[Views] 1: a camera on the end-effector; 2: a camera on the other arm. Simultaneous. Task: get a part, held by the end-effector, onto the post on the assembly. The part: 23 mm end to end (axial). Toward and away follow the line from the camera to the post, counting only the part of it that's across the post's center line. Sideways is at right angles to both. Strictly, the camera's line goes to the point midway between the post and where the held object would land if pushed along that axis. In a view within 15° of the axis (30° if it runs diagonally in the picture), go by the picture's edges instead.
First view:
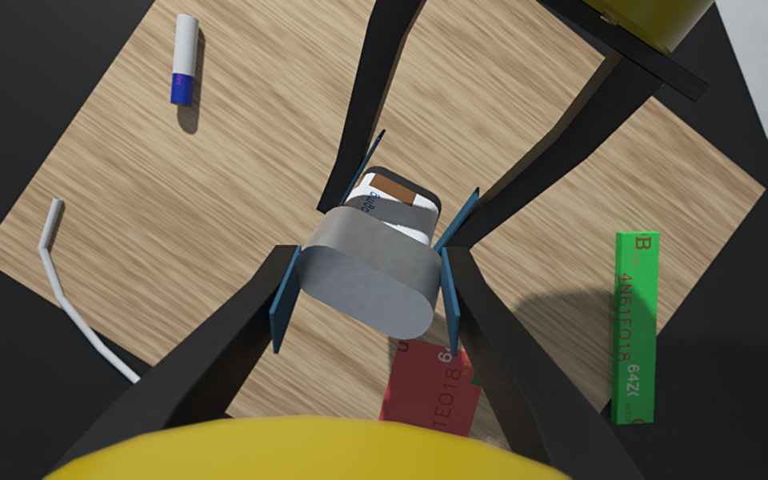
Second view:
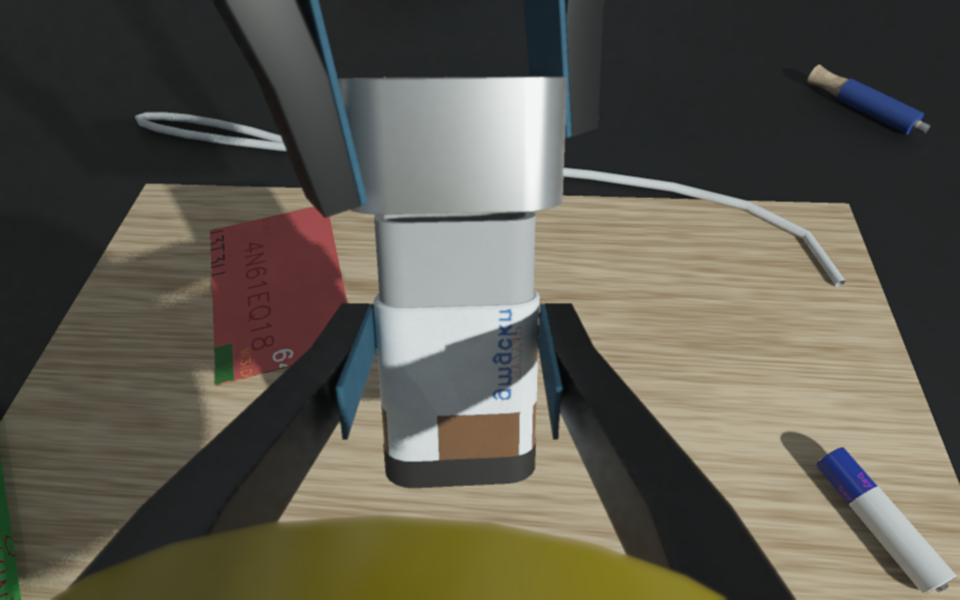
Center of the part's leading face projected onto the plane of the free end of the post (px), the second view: (455, 237)
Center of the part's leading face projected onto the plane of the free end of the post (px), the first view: (386, 238)
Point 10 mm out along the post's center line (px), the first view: (353, 297)
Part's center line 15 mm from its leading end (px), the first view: (369, 277)
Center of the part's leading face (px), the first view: (381, 250)
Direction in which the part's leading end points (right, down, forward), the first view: [0.22, -0.51, 0.83]
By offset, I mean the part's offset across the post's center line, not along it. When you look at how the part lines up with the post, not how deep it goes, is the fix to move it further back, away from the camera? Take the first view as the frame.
Yes
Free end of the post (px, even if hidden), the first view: (361, 280)
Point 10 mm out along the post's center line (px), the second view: (454, 171)
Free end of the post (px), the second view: (455, 214)
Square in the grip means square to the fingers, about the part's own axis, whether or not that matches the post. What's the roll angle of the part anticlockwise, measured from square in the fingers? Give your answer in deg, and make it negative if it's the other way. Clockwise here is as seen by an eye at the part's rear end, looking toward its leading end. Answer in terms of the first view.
-24
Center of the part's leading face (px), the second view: (454, 202)
